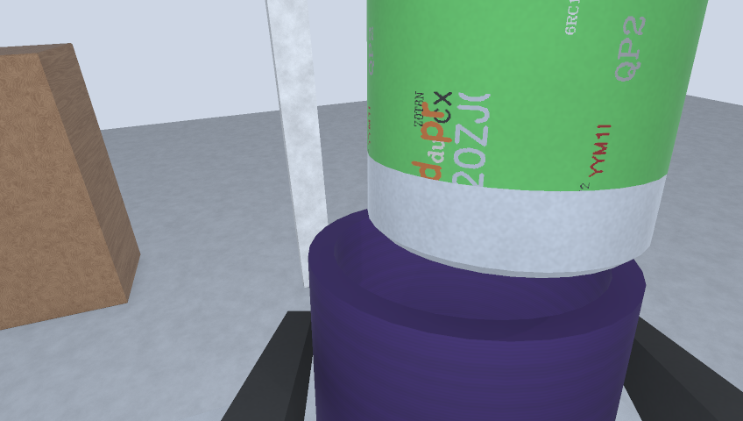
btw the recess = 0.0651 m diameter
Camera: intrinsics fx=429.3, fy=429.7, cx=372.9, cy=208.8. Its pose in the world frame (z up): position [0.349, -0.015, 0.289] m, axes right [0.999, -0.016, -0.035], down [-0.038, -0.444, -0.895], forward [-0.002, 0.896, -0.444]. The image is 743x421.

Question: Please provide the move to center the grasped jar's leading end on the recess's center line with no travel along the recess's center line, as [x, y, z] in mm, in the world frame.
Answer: [-3.6, 12.1, -1.5]
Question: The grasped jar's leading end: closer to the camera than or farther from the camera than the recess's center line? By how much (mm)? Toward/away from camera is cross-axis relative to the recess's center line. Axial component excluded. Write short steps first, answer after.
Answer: Leading end at (497, 219), recess at (464, 246)
Gap along the axis ≈ 11.6 mm
Pushed straight in, it lands at (492, 268)
Its miss has a component of 18.8 px closer to the camera
Scale that way ≈ 1.74 px/mm
Offset = 18.8 / 1.74 = 10.8 mm
So: 10.8 mm closer
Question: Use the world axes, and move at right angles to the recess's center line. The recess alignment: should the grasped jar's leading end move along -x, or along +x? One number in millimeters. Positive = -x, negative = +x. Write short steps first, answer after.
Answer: Move right ≈ -6.8 mm, along [0.96, -0.27, 0.00]
Move farther from the camera ≈ 10.8 mm, along [0.27, 0.95, -0.14]
x: -6.8 × 0.96 + 10.8 × 0.27 = -3.6 mm
So: 3.6
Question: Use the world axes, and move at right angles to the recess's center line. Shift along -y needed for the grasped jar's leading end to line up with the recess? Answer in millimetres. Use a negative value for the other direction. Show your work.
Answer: Move right ≈ -6.8 mm, along [0.96, -0.27, 0.00]
Move farther from the camera ≈ 10.8 mm, along [0.27, 0.95, -0.14]
y: -6.8 × -0.27 + 10.8 × 0.95 = 12.1 mm
So: -12.1
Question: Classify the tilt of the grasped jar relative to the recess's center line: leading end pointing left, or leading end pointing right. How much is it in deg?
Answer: 0°
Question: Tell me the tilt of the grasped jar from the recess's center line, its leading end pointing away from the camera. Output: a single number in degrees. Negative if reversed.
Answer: 1
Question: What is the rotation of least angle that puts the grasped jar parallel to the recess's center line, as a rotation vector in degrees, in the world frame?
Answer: [-1, 0, 0]
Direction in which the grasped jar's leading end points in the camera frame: [0.00, 0.94, 0.33]
